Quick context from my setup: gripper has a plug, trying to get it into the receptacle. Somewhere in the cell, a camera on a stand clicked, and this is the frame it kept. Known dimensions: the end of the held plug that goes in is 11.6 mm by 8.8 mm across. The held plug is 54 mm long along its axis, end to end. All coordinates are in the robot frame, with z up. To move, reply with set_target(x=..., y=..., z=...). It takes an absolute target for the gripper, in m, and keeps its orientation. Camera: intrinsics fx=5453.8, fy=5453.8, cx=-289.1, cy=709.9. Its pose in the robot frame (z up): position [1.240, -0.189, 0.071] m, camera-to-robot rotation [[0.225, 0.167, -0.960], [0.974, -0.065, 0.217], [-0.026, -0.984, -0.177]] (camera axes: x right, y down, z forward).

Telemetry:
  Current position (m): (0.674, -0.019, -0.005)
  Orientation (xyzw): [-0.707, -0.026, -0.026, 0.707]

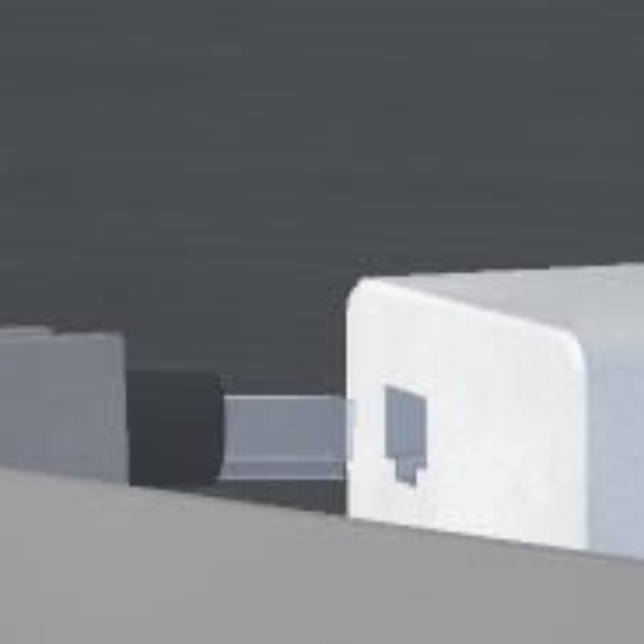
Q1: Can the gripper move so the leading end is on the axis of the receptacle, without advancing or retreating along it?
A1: set_target(x=0.677, y=-0.019, z=-0.005)
